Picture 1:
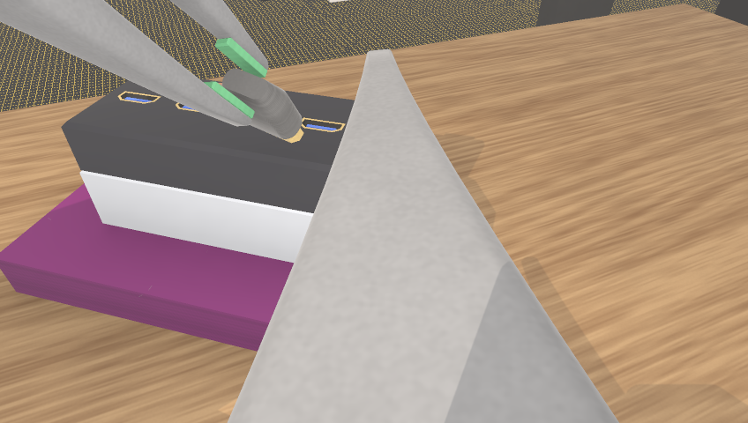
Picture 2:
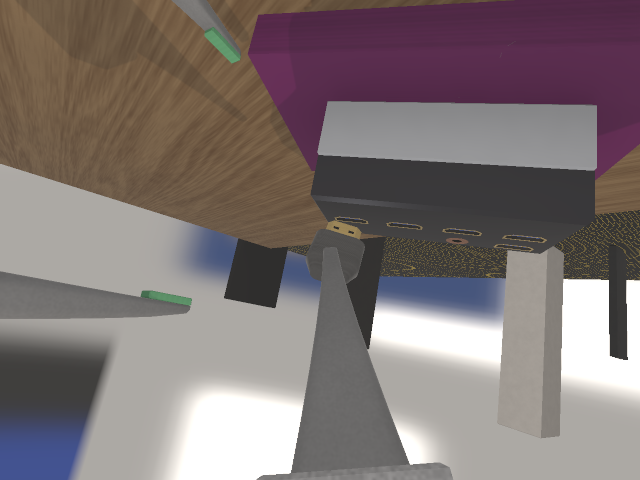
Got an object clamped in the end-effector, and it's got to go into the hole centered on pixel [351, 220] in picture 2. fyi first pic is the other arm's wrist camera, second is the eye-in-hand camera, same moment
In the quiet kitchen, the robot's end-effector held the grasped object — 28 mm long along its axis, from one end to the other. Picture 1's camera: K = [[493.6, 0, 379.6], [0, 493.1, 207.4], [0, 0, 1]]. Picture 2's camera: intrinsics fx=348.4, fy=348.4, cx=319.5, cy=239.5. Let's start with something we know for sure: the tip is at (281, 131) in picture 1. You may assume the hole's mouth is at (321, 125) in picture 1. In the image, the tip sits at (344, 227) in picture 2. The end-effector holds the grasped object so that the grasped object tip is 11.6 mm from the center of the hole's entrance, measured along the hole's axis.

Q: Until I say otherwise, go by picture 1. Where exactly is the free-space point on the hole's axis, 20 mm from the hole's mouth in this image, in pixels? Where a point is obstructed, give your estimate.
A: (317, 73)
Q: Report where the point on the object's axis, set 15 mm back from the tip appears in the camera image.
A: (264, 108)
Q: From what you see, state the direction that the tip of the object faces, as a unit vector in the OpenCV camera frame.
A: [0.14, 0.29, 0.95]
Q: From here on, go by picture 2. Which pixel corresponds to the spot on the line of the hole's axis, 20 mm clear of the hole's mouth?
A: (344, 259)
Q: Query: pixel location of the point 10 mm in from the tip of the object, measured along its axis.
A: (339, 243)
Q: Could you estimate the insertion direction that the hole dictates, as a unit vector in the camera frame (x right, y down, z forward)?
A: [0.18, -0.96, 0.23]
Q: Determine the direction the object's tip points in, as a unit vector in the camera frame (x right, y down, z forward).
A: [0.26, -0.64, 0.72]
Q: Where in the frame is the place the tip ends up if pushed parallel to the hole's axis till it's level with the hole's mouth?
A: (349, 201)
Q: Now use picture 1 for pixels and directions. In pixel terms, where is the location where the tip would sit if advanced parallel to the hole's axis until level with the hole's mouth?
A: (285, 162)
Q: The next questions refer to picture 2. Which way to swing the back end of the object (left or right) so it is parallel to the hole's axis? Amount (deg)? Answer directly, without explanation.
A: 6° right
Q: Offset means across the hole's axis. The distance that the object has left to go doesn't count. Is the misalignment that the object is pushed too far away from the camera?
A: No
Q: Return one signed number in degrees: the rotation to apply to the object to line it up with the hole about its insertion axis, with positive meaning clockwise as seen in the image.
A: -14
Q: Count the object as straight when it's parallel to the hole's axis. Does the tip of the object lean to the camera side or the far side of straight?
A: It leans to the far side, by 34°.
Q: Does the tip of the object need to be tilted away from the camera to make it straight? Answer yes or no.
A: no
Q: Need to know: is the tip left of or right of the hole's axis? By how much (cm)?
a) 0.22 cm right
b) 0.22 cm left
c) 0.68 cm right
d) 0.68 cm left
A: b
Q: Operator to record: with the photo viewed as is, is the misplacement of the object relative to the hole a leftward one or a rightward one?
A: Leftward
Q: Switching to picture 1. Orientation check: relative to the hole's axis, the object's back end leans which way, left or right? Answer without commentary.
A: left
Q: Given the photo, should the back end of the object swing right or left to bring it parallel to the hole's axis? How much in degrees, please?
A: 14° right
